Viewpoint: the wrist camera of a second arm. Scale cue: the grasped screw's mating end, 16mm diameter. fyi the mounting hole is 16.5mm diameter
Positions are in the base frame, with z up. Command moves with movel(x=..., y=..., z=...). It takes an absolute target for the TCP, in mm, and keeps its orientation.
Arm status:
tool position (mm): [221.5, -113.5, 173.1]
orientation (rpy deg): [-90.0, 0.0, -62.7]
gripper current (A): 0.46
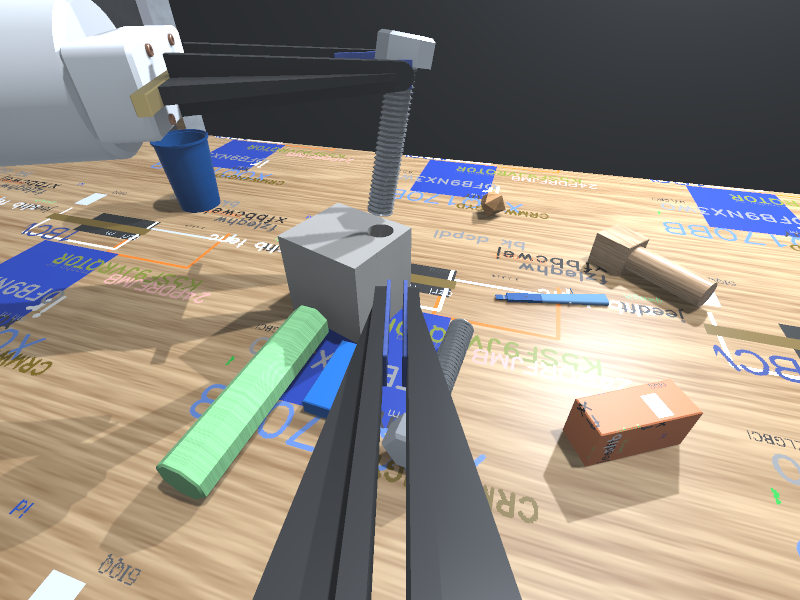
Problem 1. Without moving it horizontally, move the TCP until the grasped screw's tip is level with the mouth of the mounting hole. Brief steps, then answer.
Now at [221.5, -113.5, 173.1]
Move by [0.0, 0.0, -12.8]
x: 221.5 + 0.0 = 221.5
y: -113.5 + 0.0 = -113.5
z: 173.1 - 12.8 = 160.3
Final answer: movel(x=221.5, y=-113.5, z=160.3)

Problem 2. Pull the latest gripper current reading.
0.46 A

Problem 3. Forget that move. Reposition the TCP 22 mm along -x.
movel(x=199.5, y=-113.5, z=173.1)
